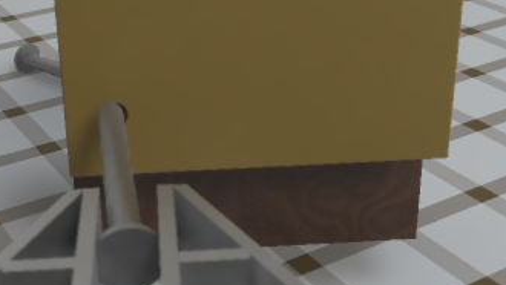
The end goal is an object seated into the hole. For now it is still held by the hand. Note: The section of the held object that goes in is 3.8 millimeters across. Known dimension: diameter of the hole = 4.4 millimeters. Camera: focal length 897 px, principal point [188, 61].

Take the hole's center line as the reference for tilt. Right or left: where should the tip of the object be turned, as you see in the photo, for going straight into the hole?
right
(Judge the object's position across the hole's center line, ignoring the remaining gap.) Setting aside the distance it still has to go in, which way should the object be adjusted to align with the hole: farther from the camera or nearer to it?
Farther
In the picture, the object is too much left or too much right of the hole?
Too much left
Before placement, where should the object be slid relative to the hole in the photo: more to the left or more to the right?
It should be slid more to the right.
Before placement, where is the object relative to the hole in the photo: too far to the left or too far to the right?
It's too far to the left.
